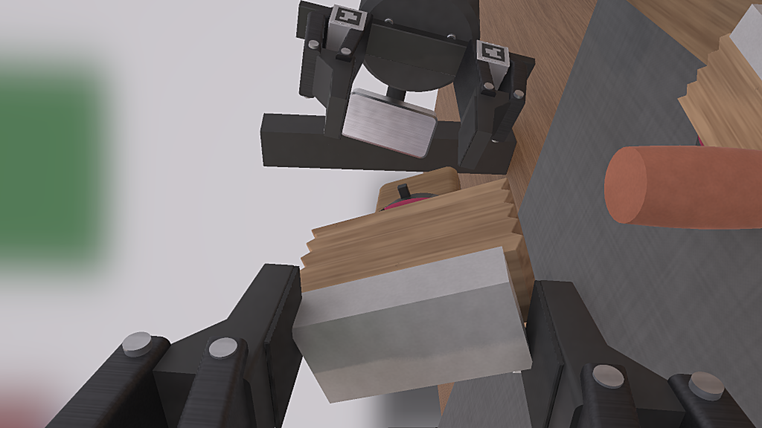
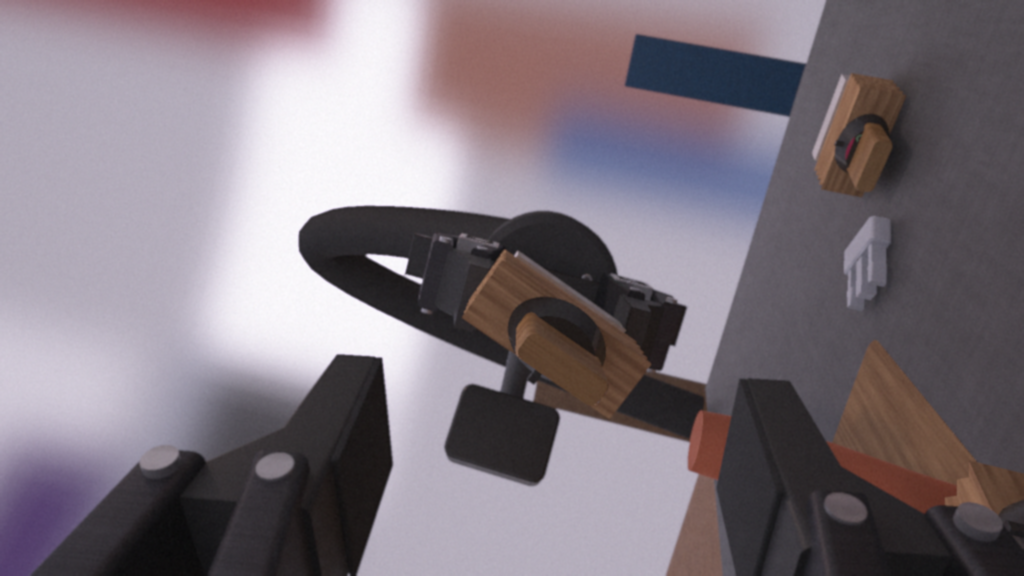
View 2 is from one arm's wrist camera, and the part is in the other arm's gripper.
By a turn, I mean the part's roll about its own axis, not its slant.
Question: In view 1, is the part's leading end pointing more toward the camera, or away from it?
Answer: Away
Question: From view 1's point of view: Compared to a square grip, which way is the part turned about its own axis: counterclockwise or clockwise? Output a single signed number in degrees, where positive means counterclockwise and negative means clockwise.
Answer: 20
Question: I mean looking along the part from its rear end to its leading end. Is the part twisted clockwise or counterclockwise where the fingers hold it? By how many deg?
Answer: Counterclockwise, 20°
